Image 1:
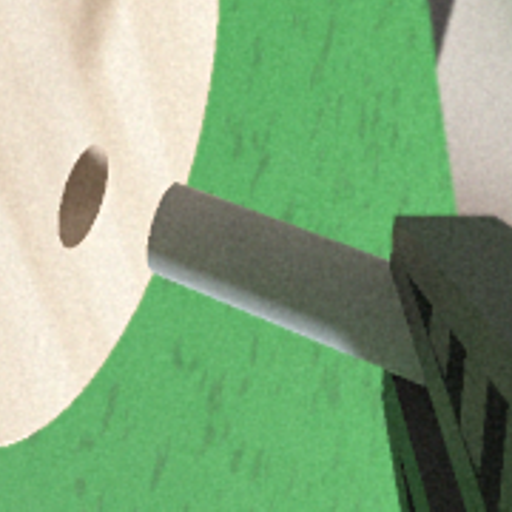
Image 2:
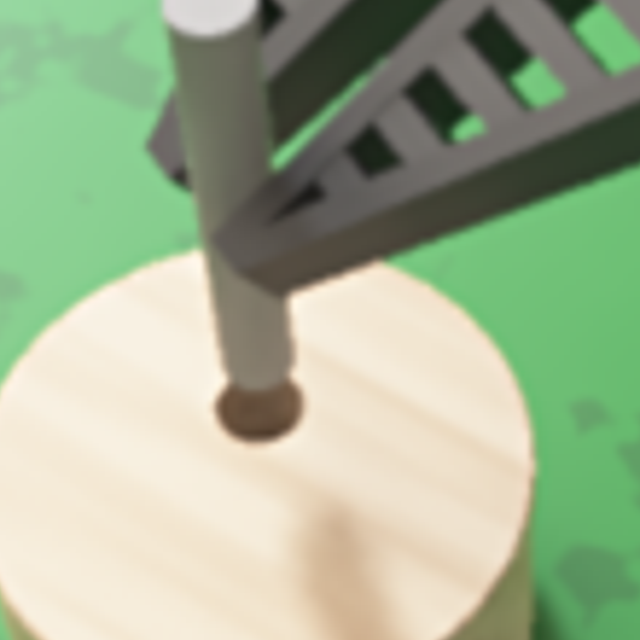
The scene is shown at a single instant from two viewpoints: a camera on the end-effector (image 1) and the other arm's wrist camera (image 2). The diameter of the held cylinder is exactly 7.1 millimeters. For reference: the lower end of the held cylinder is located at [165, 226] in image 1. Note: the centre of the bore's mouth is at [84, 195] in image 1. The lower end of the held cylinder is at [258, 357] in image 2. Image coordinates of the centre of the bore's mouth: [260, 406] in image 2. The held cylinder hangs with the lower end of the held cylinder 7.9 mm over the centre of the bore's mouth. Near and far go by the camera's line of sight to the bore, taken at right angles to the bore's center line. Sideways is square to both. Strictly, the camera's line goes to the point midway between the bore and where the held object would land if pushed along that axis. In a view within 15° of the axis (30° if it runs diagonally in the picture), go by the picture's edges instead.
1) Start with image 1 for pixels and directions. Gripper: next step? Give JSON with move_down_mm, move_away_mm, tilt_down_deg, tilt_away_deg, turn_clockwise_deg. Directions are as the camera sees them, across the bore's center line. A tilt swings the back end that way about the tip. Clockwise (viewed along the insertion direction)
{"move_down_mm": 0.0, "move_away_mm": 0.4, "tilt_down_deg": 0, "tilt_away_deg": 0, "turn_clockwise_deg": 0}
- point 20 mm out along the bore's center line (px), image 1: [309, 282]
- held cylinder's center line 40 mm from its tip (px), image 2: [216, 58]
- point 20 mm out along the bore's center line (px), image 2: [243, 276]
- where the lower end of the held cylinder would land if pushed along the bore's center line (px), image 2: [264, 406]
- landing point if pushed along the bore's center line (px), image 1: [82, 194]
